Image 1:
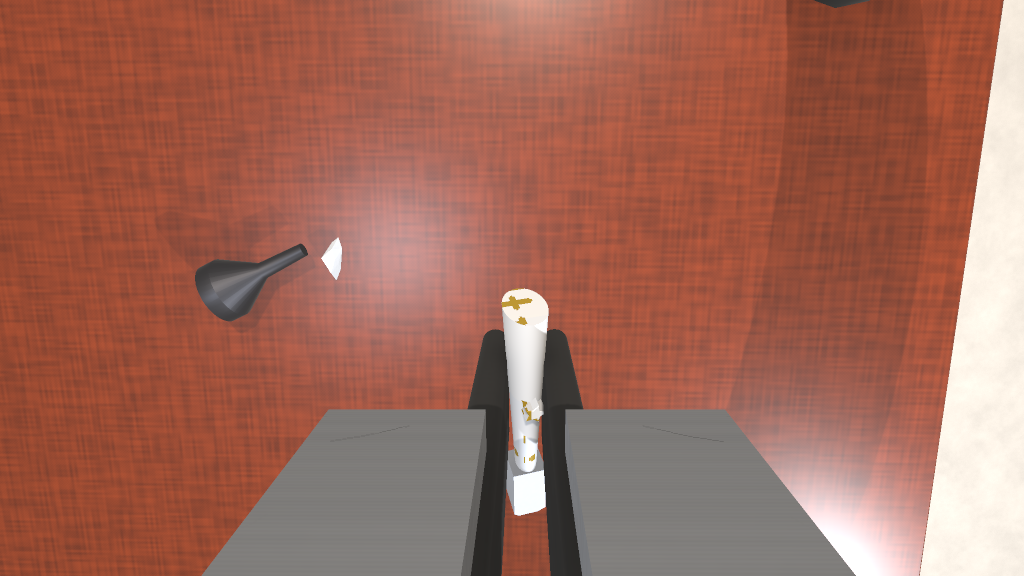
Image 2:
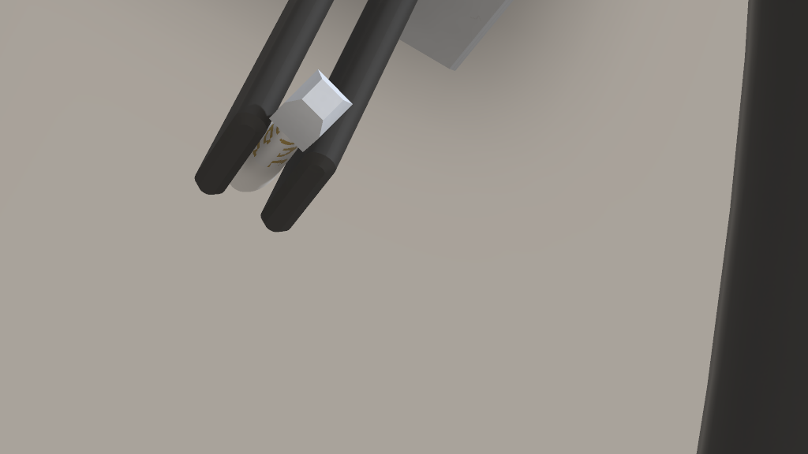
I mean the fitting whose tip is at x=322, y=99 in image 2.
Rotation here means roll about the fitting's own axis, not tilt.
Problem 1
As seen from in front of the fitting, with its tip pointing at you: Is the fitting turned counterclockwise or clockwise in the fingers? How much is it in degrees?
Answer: Clockwise, 16°
